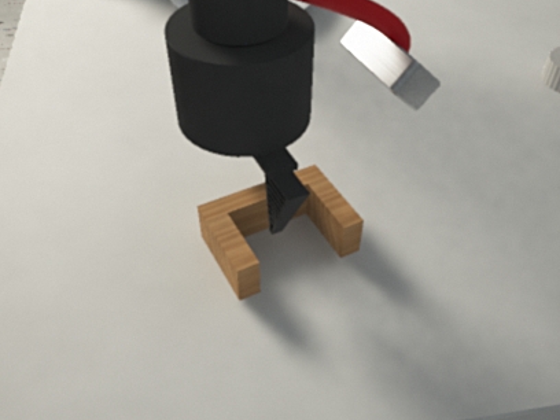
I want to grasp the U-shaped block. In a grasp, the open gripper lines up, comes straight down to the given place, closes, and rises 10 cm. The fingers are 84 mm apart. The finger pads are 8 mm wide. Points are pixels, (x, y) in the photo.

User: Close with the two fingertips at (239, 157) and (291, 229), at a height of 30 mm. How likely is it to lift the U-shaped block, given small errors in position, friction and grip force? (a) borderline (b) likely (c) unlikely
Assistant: a
